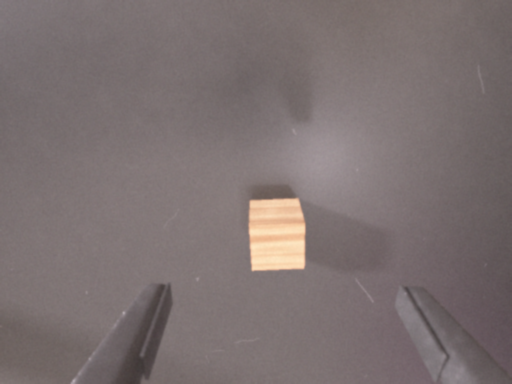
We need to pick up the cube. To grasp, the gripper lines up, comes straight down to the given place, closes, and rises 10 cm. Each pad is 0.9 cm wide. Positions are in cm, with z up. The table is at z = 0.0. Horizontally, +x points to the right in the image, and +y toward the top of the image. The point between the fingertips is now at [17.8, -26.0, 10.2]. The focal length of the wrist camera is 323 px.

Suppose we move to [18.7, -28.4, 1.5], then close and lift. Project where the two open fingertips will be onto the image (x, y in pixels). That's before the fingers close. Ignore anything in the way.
[227, 221] and [347, 222]

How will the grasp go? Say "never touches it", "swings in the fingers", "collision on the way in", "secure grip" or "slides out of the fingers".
secure grip
